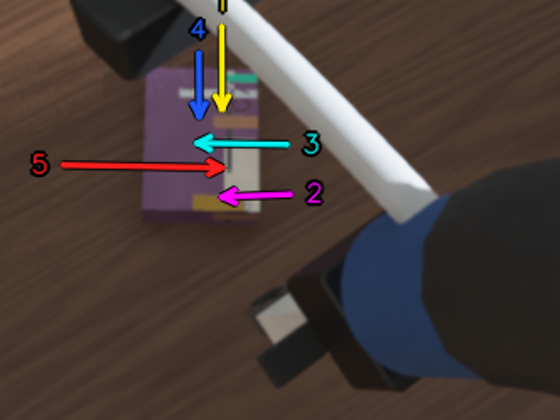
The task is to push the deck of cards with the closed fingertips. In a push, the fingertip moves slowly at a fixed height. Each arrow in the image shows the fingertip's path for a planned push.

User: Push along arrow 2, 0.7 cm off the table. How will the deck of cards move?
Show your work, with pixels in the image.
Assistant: The push goes from [290, 194] to [221, 196].
In the image, it goes mostly left.
The center of mass is at [200, 144].
The push's line passes below the center of mass.
Pushing left, below the center of mass, turns it clockwise.
Answer: It slides, and turns clockwise by about 25° (seen from above).
